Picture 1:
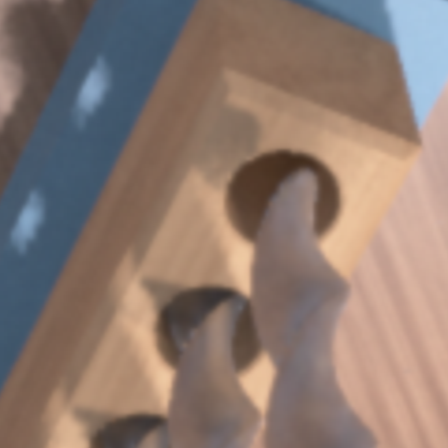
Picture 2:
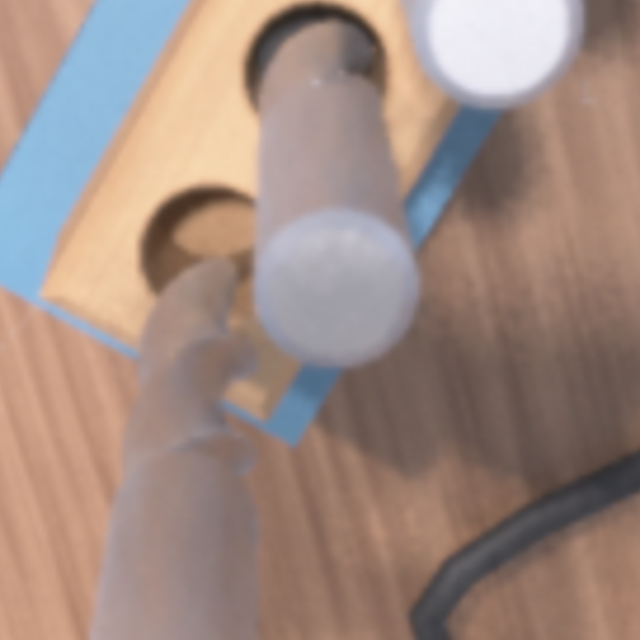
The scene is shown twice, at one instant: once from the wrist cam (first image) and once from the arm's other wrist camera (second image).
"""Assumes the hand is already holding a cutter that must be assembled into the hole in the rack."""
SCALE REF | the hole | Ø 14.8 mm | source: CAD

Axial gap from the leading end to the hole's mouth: 7.9 mm
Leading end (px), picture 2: (202, 308)
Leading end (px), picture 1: (289, 209)
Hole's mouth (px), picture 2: (210, 255)
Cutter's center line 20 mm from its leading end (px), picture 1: (301, 297)
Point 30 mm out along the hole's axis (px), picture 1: (299, 334)
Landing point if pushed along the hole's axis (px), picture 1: (285, 177)
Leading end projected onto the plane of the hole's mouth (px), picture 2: (204, 288)

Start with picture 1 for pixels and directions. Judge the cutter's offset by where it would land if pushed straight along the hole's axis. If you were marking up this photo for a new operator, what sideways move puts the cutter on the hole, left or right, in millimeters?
Left, 0.8 mm

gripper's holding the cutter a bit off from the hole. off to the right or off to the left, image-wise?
to the right
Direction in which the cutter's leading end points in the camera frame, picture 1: [-0.08, -0.46, 0.88]
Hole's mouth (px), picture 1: (282, 202)

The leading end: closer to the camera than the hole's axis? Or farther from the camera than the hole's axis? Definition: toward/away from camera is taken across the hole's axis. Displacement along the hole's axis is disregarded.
Closer
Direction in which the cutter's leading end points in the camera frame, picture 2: [0.09, -0.34, 0.94]
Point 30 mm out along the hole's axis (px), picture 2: (204, 331)

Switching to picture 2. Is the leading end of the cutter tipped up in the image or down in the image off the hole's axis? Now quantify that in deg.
0.0 degrees

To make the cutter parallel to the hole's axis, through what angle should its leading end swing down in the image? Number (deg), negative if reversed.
0.0

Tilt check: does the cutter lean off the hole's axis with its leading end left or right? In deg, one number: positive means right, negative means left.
0.0
